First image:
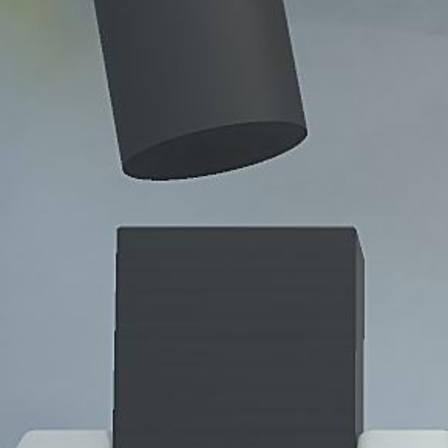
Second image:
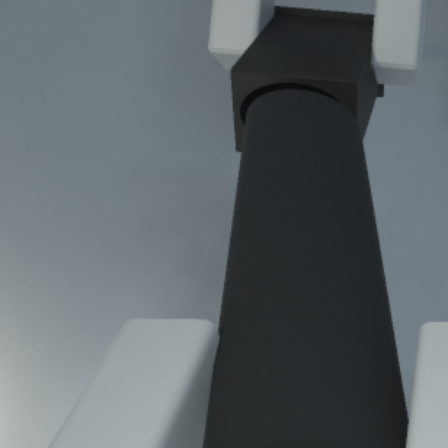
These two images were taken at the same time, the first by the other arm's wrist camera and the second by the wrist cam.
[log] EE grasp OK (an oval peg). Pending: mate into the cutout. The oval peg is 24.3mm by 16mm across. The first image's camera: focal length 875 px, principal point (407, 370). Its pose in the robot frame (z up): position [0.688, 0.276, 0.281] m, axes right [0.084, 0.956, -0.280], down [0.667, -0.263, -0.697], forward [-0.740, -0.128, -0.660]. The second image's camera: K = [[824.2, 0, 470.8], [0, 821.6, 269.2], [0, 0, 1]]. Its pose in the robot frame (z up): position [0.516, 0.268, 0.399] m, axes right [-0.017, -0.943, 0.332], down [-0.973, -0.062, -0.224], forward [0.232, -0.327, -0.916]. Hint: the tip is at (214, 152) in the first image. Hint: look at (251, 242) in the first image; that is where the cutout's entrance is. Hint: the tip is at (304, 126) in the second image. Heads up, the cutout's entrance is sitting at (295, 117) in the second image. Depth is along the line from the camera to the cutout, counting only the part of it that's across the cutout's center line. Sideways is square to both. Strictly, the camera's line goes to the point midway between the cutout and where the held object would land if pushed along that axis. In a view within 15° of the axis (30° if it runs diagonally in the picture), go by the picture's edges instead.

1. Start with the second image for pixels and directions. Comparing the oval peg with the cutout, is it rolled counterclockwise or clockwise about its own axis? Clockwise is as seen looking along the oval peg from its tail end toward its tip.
Clockwise
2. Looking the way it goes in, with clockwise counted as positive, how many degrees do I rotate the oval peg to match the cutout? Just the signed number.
-14
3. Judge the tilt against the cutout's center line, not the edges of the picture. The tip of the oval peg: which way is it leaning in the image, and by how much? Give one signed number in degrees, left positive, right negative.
10°
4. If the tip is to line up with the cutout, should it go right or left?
Left
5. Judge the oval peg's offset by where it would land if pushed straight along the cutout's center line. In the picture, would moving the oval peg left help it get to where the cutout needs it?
Yes
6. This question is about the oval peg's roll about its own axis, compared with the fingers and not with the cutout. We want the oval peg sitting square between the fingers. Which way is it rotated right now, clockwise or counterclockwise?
Right now it's rotated clockwise, by 18°.
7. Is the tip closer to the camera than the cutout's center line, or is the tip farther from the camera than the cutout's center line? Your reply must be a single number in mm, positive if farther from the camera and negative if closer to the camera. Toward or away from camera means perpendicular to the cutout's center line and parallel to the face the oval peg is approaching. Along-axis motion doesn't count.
-4
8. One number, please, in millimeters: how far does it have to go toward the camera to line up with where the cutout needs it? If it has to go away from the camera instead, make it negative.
-4 mm
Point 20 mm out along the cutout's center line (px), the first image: (253, 88)
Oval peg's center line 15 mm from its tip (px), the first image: (194, 37)
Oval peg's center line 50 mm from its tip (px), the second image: (307, 248)
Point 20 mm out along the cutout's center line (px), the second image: (276, 153)
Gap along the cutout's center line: 11 mm
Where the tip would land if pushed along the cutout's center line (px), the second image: (313, 108)
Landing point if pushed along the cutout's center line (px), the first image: (213, 238)
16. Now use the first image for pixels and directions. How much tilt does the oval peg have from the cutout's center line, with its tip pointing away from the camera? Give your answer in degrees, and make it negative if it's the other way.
-3
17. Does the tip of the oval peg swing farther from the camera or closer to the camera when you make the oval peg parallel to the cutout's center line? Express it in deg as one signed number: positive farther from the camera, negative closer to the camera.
+3
